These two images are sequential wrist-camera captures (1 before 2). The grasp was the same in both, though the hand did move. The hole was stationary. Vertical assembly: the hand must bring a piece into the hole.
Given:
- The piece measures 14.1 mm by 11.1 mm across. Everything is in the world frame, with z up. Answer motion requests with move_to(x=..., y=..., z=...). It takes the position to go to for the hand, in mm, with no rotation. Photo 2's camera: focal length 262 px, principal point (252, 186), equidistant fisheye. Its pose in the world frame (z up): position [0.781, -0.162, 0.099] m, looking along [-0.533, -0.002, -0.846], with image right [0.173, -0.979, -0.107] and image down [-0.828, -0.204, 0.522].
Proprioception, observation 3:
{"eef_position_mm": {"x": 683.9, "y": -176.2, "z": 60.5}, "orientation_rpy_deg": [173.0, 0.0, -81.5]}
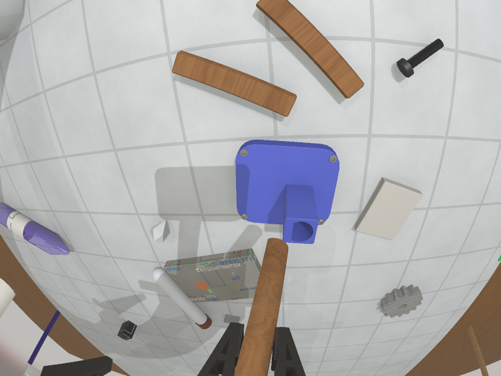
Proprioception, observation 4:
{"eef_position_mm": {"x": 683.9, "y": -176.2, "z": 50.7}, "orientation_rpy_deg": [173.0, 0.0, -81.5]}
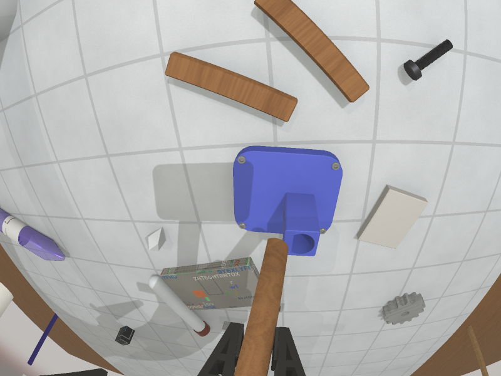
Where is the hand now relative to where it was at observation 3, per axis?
{"x": 0.0, "y": 0.0, "z": -9.8}
